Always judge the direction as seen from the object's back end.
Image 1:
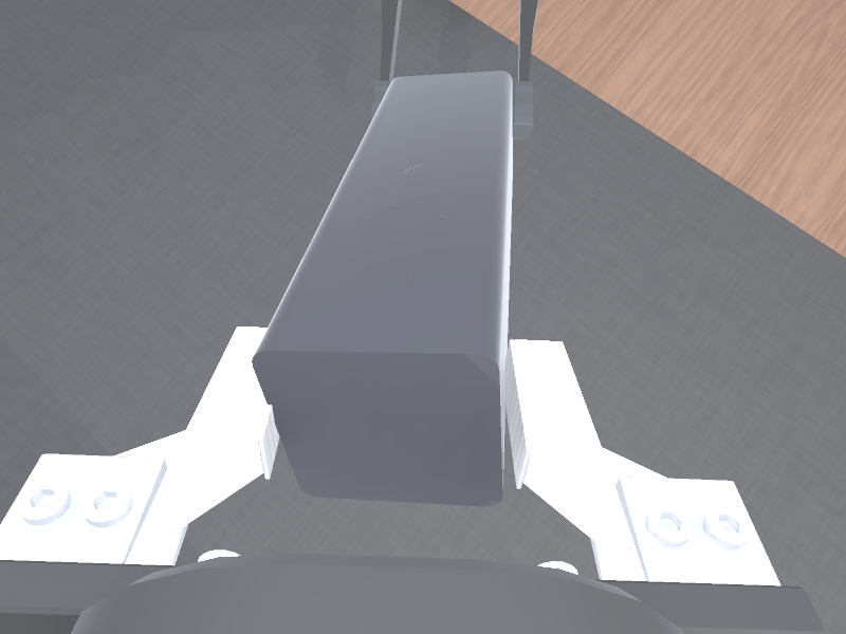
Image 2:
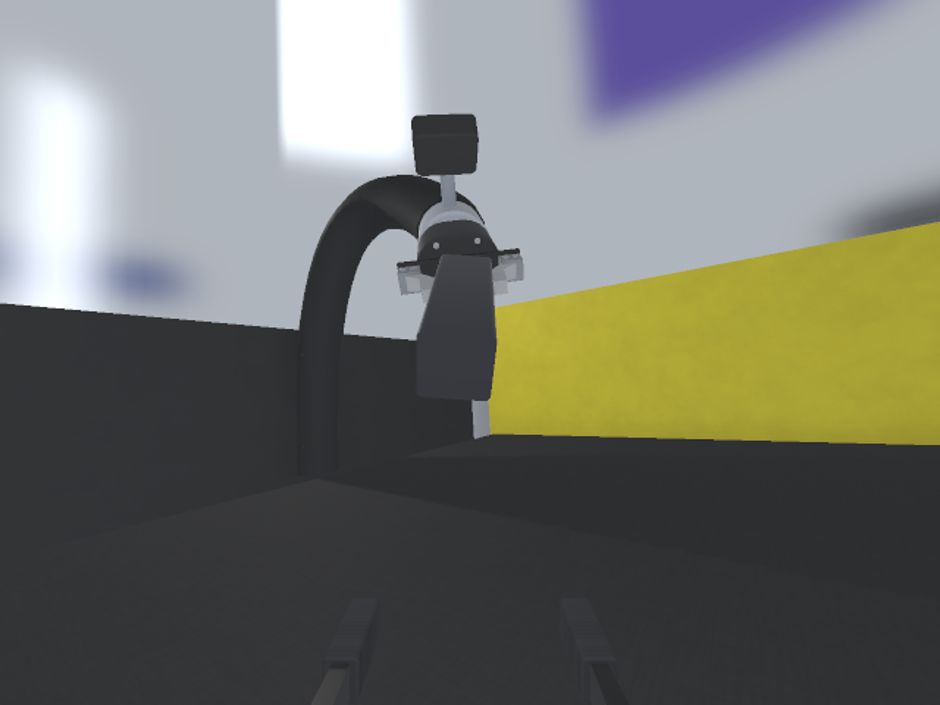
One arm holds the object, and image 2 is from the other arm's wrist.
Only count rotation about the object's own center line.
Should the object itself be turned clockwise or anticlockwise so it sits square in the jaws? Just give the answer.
Clockwise
